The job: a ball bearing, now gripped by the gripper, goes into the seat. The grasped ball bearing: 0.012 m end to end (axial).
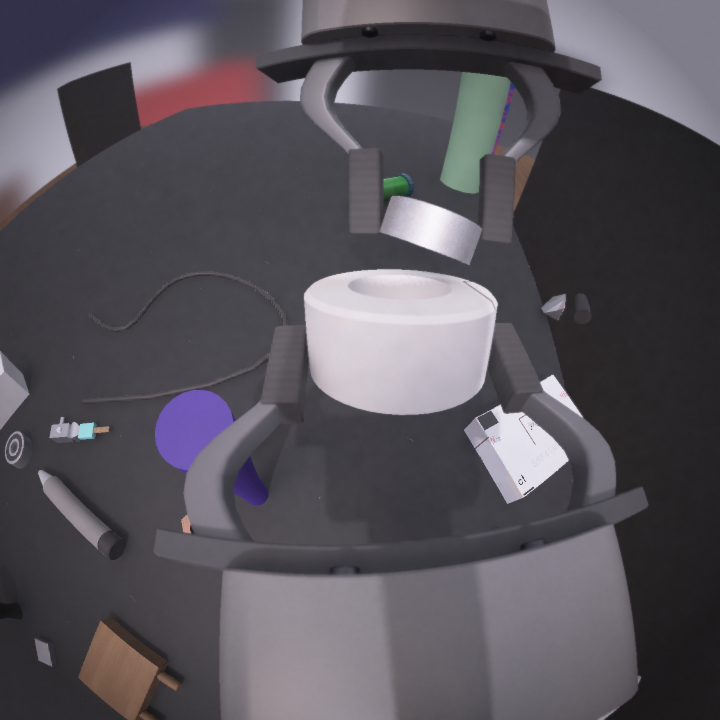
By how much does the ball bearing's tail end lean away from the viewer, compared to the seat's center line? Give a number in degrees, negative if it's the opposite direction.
6
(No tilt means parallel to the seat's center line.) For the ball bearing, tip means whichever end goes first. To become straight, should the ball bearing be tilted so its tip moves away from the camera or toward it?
It should be tilted so its tip moves away from the camera.
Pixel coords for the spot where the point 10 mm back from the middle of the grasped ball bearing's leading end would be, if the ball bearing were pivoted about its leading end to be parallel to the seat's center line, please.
[425, 216]
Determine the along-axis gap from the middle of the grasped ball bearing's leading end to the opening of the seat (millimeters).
10.2 mm
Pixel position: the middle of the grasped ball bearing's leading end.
[424, 247]
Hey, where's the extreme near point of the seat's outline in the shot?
[396, 299]
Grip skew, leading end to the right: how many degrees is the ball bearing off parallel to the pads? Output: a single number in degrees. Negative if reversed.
-17
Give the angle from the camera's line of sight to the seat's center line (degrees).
77°
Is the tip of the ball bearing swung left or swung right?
It's swung left.
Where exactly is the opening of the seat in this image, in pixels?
[399, 285]
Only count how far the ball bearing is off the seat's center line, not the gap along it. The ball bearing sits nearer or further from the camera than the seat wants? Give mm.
Further, 10.9 mm.
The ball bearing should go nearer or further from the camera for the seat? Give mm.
Nearer, 10.9 mm.
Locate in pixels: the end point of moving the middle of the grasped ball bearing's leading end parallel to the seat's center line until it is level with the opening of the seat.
[423, 278]
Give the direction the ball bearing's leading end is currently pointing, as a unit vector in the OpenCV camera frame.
[-0.30, 0.87, 0.38]
